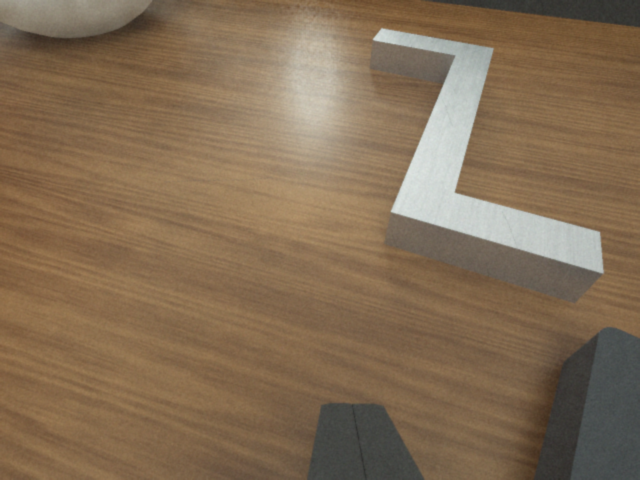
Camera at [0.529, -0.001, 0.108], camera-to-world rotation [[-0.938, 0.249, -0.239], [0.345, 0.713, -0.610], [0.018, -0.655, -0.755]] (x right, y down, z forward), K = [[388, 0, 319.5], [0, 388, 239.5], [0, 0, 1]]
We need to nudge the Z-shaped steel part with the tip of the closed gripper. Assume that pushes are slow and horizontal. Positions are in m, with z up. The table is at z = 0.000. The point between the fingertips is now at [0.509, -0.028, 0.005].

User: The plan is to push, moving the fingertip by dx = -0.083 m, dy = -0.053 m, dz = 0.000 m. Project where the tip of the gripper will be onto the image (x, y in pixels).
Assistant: [492, 201]

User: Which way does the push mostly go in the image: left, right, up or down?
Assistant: up

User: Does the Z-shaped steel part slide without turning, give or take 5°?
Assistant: No
